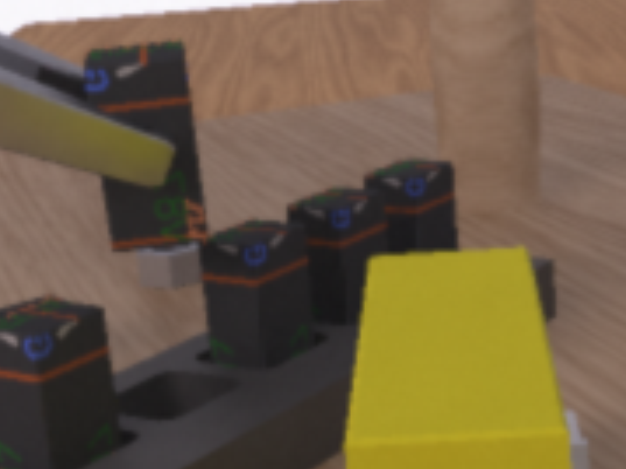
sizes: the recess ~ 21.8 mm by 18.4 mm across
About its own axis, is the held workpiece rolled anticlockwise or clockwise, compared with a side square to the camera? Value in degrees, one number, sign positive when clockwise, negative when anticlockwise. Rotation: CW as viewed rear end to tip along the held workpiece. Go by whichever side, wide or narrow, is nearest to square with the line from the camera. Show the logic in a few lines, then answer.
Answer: Across its tip, its midline runs from (115, 240) to (205, 229)
Square to the camera, that would run from (115, 241) to (205, 229)
So it's rolled about 2° clockwise
So: 2
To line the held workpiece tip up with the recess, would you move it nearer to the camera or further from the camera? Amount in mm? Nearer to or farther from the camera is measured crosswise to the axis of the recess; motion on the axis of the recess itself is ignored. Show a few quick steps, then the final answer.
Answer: Tip at (160, 235), recess at (168, 394)
Gap along the axis ≈ 26.8 mm
Pushed straight in, it lands at (178, 384)
Its miss has a component of 9.1 px further from the camera
Scale that way ≈ 1.88 px/mm
Offset = 9.1 / 1.88 = 4.8 mm
So: Nearer, 4.8 mm
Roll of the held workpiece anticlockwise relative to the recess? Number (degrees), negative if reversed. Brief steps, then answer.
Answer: Across its tip, its midline runs from (115, 240) to (205, 229)
Matched to the recess, that would run from (131, 250) to (188, 219)
So it's rolled about 50° clockwise
So: -50
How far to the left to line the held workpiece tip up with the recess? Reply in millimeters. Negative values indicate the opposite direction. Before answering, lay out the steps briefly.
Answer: Tip at (160, 235), recess at (168, 394)
Gap along the axis ≈ 26.8 mm
Pushed straight in, it lands at (178, 384)
Its miss has a component of 10.5 px to the right
Scale that way ≈ 5.83 px/mm
Offset = 10.5 / 5.83 = 1.8 mm
So: 1.8
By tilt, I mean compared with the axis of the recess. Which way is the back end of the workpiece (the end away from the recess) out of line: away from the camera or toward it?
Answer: Toward it
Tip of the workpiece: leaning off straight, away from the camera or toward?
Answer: Away
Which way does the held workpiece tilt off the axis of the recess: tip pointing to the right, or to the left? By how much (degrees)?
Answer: Right, 1°
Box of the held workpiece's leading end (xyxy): [114, 217, 206, 253]
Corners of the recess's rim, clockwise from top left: (85, 408), (168, 368), (249, 380), (168, 423)
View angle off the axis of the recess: 71°
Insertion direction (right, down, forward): [0.07, 0.95, 0.31]
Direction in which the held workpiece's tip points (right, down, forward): [0.08, 0.91, 0.42]
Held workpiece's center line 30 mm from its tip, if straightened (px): (139, 56)
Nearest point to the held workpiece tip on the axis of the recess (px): (150, 242)
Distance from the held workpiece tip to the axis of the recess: 5.2 mm
